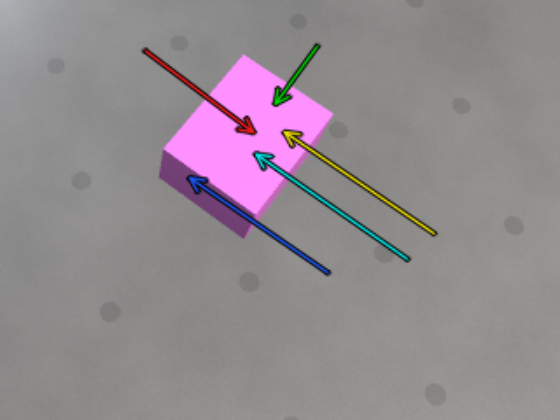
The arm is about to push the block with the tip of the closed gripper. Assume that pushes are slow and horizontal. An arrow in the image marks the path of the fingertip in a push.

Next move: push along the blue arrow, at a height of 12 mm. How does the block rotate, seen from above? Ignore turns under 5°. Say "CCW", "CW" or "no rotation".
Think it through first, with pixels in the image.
The push goes from [327, 272] to [190, 178].
In the image, it goes mostly left.
The center of mass is at [243, 146].
The push's line passes below the center of mass.
Pushing left, below the center of mass, turns it clockwise.
Answer: CW
